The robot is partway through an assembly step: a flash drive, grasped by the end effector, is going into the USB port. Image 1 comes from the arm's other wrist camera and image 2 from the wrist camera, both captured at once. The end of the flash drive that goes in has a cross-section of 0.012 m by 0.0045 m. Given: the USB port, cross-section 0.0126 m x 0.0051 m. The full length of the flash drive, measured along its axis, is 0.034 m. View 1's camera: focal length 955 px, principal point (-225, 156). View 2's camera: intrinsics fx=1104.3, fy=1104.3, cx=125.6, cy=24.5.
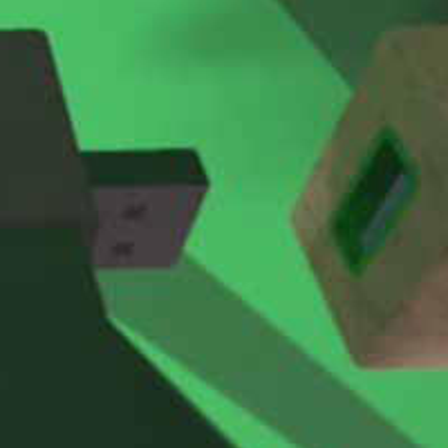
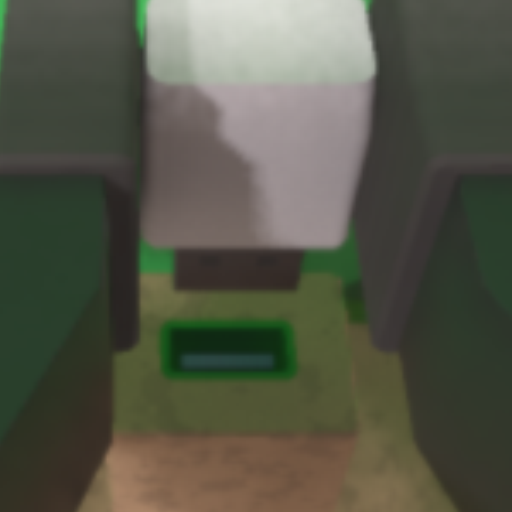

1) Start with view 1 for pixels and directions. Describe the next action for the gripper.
It's lined up and straight, so guide it straight in.
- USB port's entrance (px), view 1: (370, 204)
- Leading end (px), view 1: (186, 209)
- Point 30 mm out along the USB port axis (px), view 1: (27, 213)
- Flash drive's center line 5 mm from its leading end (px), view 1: (130, 211)
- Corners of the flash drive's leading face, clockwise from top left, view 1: (197, 145), (212, 184), (176, 269), (164, 231)
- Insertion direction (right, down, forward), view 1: [1.00, -0.03, -0.06]
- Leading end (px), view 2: (234, 271)
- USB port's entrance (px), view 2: (227, 349)
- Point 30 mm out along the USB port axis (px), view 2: (243, 188)
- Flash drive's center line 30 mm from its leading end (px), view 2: (254, 70)
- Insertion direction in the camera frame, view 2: [0.02, 0.68, 0.73]
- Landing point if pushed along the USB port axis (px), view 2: (226, 348)
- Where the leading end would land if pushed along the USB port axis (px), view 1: (369, 204)
